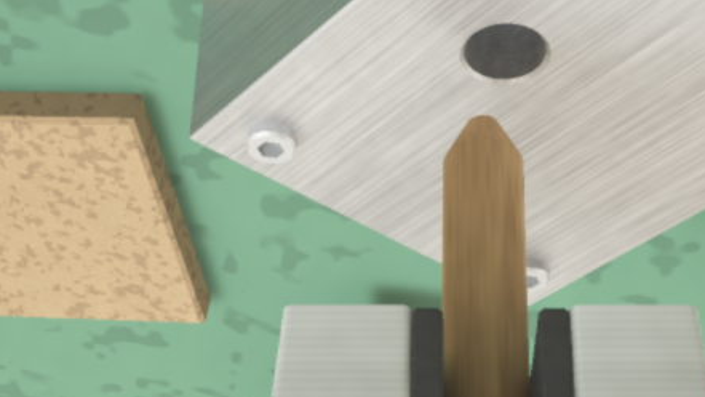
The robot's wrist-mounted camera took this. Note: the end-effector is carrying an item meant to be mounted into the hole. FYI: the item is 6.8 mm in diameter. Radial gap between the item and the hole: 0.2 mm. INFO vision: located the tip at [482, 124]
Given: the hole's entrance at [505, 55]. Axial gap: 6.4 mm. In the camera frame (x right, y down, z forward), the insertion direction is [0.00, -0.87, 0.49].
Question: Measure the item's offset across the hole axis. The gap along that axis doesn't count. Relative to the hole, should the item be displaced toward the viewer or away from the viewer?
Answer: Toward the viewer
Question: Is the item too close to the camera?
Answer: No.
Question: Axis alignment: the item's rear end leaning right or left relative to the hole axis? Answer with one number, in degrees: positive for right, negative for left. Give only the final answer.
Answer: 0
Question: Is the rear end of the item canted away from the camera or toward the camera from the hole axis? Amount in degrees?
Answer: away, 1°
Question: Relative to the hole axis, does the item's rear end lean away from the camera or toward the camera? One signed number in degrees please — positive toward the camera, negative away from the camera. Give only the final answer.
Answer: -1
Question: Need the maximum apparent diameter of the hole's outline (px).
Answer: 83 px
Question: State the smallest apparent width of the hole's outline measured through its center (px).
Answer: 56 px
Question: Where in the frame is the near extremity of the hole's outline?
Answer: [504, 26]
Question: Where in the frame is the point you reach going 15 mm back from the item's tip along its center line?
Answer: [484, 275]
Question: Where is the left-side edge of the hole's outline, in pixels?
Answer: [463, 56]
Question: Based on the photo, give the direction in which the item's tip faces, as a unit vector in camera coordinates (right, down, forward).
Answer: [0.01, -0.88, 0.47]
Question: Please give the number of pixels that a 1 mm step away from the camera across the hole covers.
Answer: 7.9
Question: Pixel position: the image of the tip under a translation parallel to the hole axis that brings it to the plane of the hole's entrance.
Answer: [481, 67]
